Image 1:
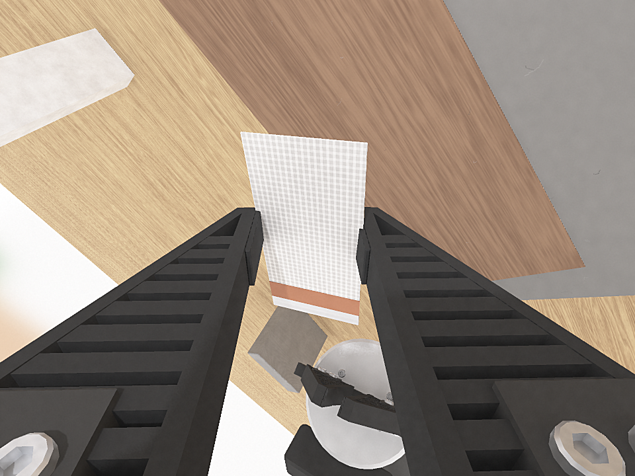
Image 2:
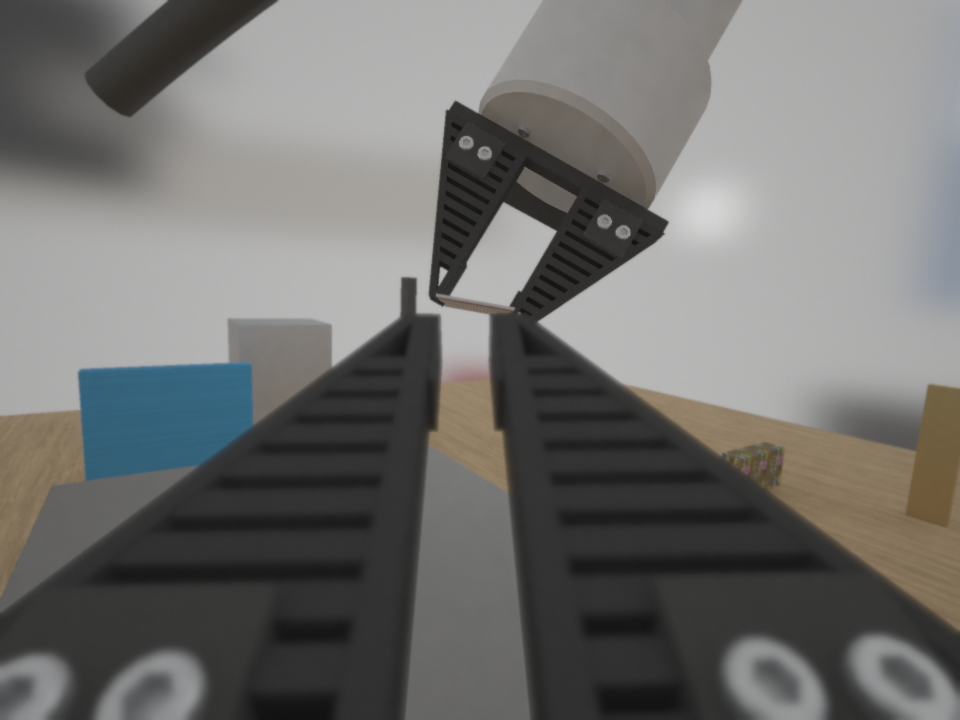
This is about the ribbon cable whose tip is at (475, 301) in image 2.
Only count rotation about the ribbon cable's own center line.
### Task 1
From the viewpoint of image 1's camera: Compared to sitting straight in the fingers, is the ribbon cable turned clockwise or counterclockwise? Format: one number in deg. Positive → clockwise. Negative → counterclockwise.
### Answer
20.2
